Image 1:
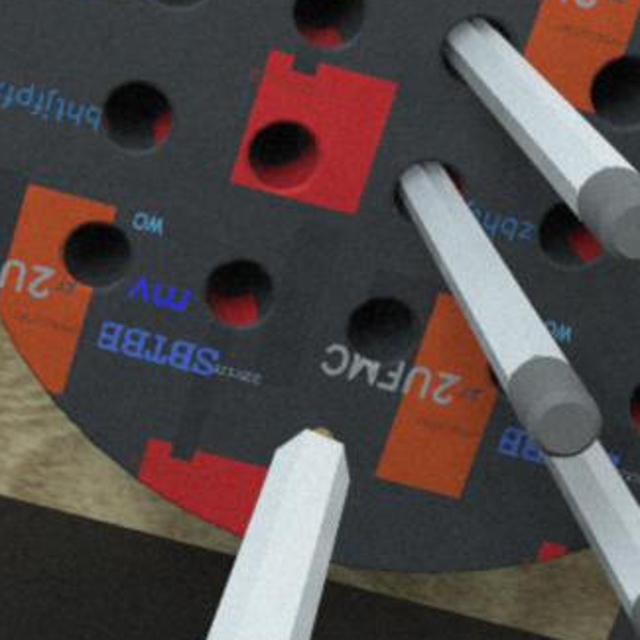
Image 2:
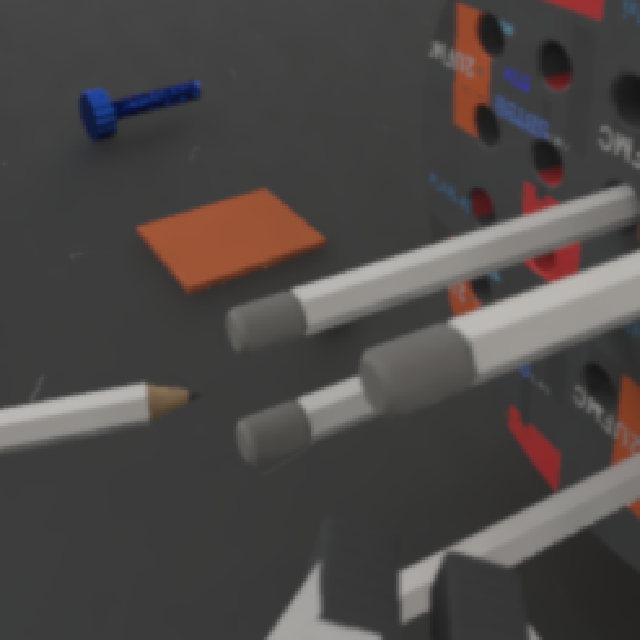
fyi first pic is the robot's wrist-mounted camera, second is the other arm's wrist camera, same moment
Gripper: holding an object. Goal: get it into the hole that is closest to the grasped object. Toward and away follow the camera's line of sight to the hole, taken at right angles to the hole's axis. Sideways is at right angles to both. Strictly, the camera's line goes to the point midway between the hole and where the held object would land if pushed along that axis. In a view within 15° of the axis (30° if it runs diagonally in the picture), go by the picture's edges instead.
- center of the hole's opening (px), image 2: x=539, y=251
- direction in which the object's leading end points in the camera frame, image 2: [0.96, -0.12, 0.25]
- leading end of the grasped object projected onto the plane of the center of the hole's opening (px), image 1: x=259, y=200
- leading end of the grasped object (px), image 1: x=323, y=430
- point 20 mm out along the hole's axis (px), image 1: x=297, y=195

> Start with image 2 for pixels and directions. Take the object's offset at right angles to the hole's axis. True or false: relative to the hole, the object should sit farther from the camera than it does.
False

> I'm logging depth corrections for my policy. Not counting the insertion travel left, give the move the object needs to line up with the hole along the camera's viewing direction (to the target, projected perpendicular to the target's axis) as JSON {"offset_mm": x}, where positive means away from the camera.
{"offset_mm": -6.3}
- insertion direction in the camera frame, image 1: [0.04, -0.28, 0.96]
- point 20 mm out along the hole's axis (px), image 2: x=470, y=275
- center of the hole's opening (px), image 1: x=283, y=157

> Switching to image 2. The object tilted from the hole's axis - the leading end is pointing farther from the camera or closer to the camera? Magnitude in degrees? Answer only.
closer, 10.7°

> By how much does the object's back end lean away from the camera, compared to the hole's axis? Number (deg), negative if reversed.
10.7

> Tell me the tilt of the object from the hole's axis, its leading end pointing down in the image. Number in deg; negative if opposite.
8.5

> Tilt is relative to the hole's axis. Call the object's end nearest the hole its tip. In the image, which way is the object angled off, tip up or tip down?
Tip down

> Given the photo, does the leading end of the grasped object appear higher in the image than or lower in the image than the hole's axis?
lower
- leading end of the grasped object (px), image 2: x=200, y=393
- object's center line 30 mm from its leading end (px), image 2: x=44, y=423
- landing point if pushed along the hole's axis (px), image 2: x=533, y=275

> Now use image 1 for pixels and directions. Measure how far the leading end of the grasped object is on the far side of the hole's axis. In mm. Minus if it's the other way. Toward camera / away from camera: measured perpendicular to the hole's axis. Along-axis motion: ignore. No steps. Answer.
5.6

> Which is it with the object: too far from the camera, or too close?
Too far from the camera, 5.6 mm.
